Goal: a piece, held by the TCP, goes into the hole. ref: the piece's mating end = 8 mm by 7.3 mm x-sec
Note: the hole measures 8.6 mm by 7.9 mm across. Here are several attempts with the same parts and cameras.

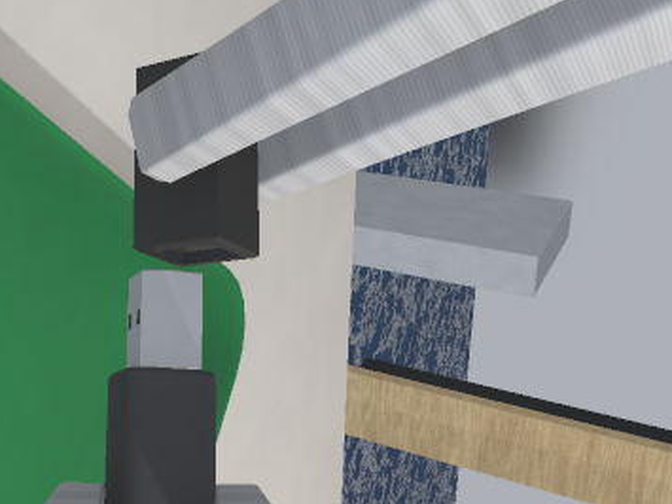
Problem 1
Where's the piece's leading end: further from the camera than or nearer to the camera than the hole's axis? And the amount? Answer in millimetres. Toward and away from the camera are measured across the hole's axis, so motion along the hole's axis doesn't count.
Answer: further, 1.9 mm
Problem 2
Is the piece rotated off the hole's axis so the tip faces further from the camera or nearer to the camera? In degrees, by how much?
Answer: further, 0.9 degrees
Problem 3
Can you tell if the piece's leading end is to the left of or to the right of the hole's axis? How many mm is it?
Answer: left, 4.1 mm
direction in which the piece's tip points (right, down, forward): [0.02, -0.96, 0.28]
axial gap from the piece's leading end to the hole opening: 2.3 mm

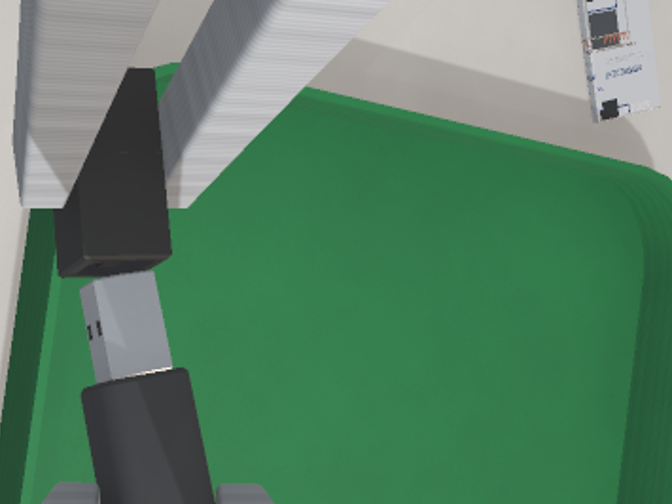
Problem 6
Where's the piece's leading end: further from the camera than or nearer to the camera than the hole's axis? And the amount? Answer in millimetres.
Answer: nearer, 0.1 mm
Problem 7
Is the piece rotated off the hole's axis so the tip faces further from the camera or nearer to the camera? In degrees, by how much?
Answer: nearer, 1.8 degrees
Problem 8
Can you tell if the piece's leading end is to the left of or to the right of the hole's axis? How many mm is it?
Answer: left, 0.1 mm
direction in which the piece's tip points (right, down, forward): [-0.20, -0.96, 0.19]
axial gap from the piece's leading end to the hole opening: 1.4 mm

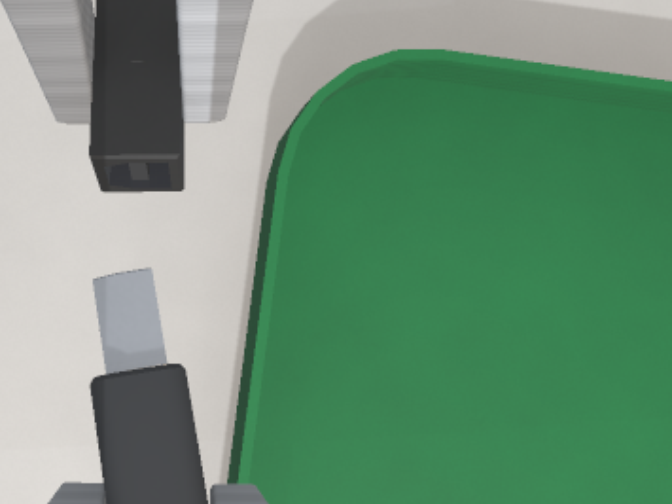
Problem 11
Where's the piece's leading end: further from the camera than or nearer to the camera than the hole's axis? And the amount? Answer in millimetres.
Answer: further, 3.4 mm
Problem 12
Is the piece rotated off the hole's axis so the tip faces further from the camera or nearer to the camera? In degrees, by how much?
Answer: nearer, 2.5 degrees
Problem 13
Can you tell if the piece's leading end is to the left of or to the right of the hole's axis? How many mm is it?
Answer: left, 1.6 mm
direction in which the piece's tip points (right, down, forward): [-0.16, -0.95, 0.28]
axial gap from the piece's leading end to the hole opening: 12.4 mm

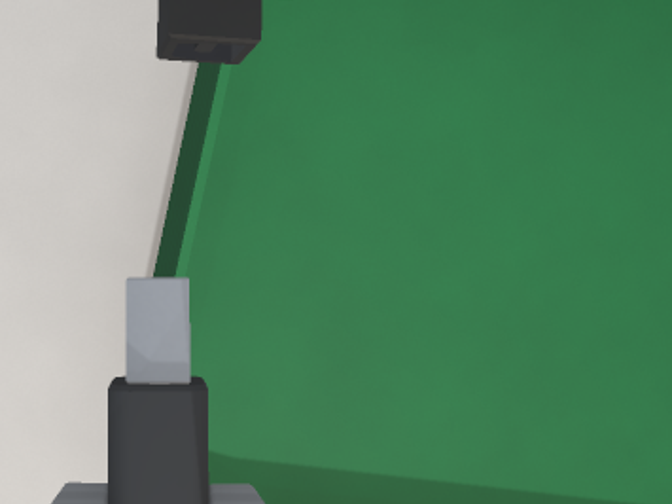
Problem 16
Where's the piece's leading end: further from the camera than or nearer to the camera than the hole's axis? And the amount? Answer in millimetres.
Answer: nearer, 2.6 mm
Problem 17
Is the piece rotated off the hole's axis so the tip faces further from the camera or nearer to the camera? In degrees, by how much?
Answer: nearer, 0.6 degrees
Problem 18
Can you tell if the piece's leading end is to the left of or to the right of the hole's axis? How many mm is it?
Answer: left, 4.9 mm
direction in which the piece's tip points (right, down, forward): [0.00, -1.00, 0.06]
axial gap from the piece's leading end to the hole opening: 27.7 mm

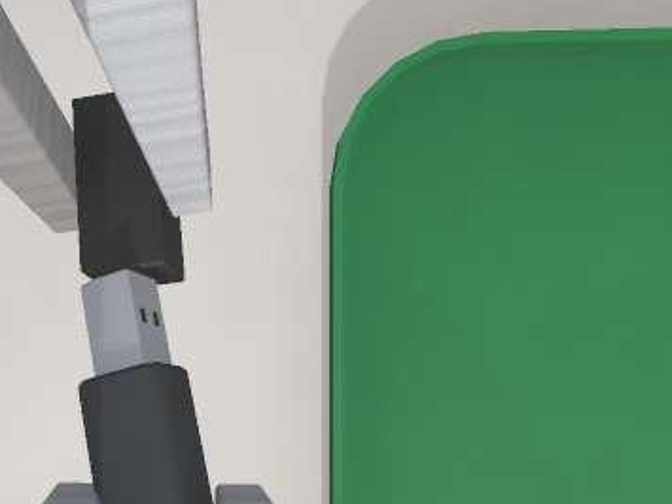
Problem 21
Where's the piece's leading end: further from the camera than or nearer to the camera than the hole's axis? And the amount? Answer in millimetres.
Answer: nearer, 4.4 mm
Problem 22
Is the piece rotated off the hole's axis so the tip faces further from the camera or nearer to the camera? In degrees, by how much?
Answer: further, 2.2 degrees
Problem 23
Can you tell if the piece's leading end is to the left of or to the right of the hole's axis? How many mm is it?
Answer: left, 2.4 mm
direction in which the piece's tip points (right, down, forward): [-0.18, -0.93, 0.32]
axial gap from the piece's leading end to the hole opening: 1.2 mm
